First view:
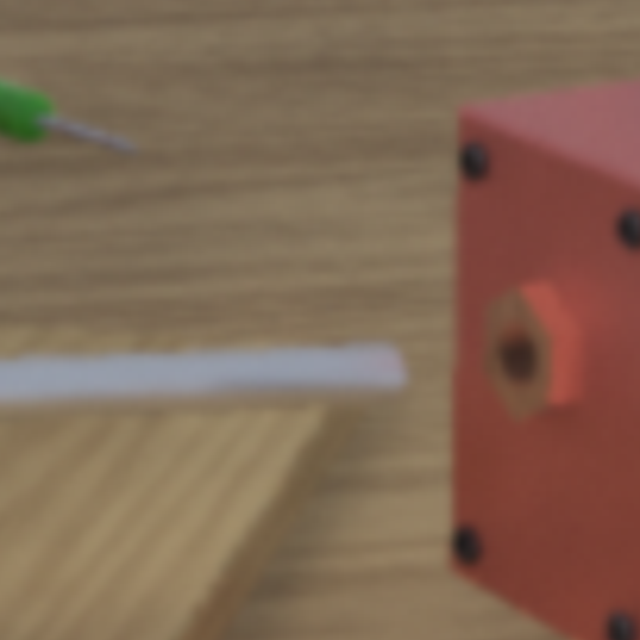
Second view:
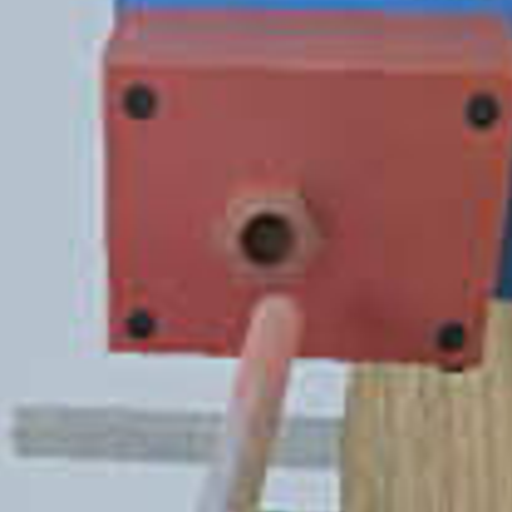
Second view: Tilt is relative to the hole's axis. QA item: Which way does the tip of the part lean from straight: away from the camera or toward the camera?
The tip leans 2° toward the camera.

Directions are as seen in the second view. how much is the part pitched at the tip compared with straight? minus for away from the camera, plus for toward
+2°

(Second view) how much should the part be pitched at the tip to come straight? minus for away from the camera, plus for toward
-2°

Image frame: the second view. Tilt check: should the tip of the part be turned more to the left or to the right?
left

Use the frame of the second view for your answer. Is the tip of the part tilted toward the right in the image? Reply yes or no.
yes

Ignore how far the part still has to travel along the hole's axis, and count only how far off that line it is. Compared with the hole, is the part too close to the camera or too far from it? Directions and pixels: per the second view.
Too far

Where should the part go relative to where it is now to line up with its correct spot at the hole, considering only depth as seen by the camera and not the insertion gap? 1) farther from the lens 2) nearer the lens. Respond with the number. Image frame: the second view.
2

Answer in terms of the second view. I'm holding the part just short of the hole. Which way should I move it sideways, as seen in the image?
Left.

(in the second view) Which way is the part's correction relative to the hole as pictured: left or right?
Left
